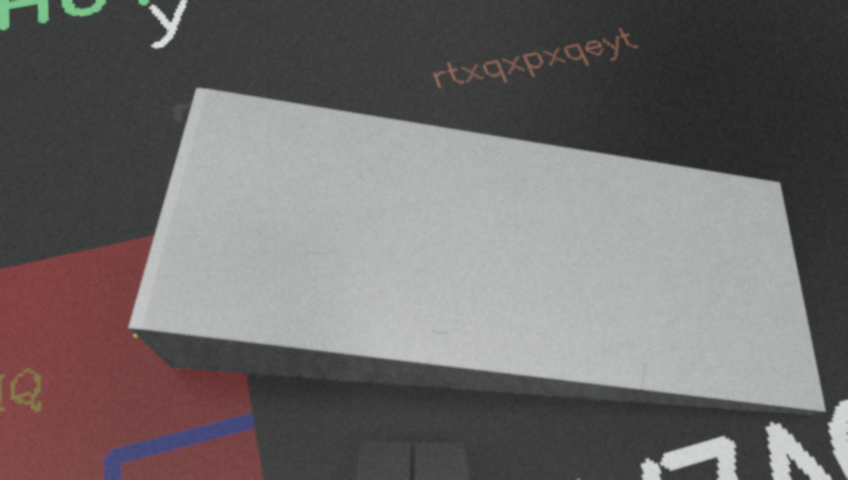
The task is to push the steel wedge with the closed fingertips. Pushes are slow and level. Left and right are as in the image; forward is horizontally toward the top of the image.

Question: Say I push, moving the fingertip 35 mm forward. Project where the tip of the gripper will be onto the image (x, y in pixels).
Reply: (416, 273)

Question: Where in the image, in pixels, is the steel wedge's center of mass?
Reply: (420, 250)

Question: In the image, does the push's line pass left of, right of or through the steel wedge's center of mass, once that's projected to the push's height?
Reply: Through it

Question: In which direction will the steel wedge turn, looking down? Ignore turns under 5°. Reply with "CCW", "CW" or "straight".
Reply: straight

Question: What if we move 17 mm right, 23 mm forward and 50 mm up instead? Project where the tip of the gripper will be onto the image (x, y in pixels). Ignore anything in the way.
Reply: (566, 195)

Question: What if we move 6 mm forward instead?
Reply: (411, 433)
